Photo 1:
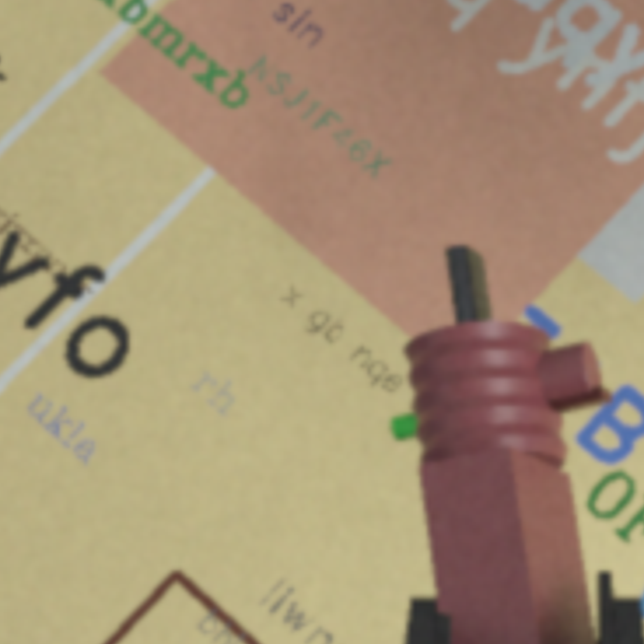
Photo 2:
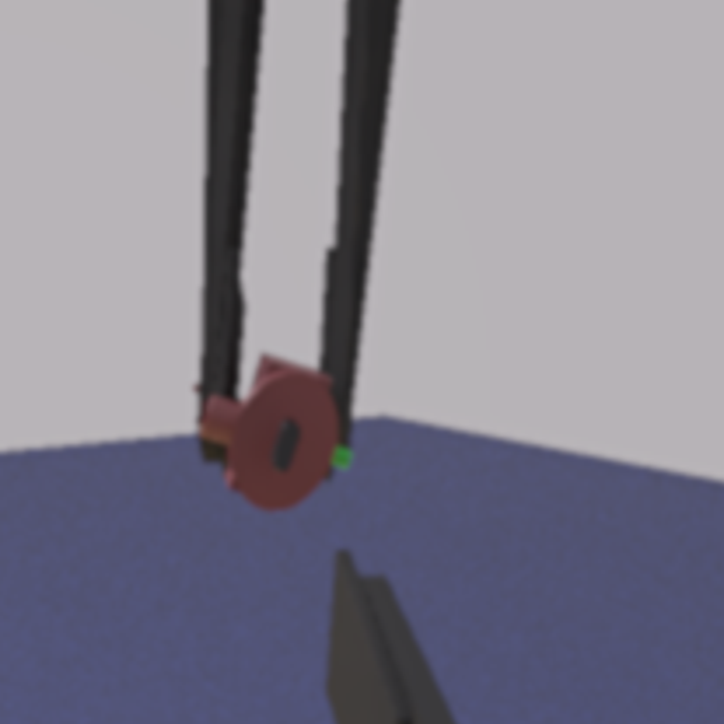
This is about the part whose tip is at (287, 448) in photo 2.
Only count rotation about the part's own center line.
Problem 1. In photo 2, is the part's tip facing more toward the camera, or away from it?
toward

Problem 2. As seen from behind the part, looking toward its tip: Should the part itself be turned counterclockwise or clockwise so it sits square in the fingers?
clockwise

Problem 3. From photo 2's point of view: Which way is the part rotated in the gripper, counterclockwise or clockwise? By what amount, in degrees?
18 deg clockwise

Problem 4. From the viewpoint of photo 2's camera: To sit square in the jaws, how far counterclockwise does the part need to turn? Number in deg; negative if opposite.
18
